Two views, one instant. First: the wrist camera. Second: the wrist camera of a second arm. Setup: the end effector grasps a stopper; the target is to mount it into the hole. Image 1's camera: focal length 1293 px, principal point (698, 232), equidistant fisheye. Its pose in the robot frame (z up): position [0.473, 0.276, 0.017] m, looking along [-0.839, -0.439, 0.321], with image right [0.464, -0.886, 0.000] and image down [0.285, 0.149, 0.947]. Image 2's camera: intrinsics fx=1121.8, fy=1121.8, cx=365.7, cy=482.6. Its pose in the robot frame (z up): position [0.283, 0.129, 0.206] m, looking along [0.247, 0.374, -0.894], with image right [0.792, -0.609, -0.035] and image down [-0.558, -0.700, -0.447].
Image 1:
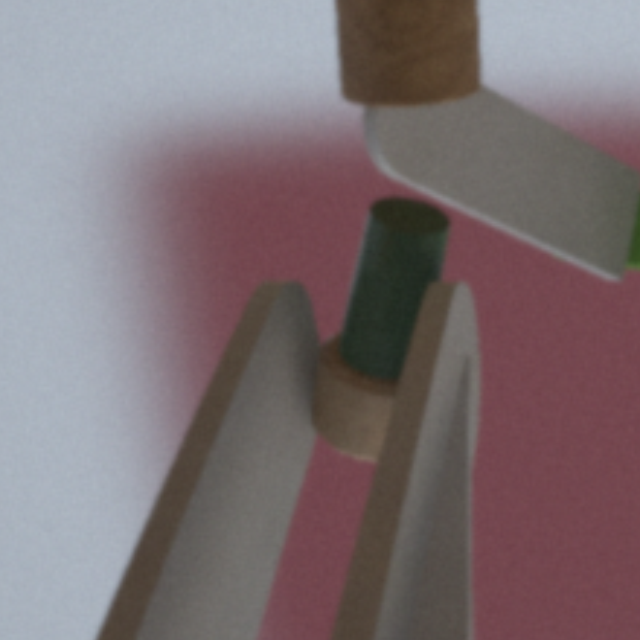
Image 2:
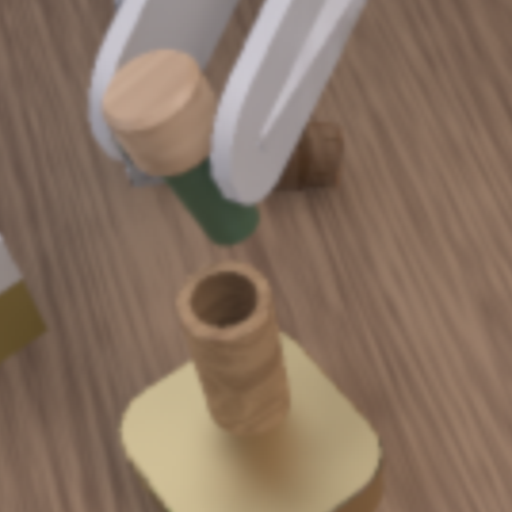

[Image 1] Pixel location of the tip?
(410, 215)
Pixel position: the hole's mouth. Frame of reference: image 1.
(411, 92)
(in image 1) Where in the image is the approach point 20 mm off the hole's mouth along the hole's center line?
(421, 254)
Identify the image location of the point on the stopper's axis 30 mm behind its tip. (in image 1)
(369, 428)
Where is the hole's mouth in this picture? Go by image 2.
(224, 299)
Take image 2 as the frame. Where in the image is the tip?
(233, 223)
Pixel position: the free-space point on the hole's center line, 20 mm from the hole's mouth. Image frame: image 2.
(205, 223)
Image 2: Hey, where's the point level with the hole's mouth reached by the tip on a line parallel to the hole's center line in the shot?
(243, 271)
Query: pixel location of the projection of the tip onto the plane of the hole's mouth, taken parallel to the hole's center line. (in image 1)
(403, 105)
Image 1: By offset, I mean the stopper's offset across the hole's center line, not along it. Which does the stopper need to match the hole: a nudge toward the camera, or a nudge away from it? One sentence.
It needs a nudge away from the camera.
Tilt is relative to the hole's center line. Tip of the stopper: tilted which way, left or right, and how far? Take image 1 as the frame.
14° to the right
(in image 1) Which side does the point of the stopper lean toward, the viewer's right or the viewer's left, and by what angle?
The viewer's right, 14°
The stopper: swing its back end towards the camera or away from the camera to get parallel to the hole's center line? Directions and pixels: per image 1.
towards
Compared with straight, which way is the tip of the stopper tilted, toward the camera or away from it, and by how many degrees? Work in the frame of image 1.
Toward the camera, 8°
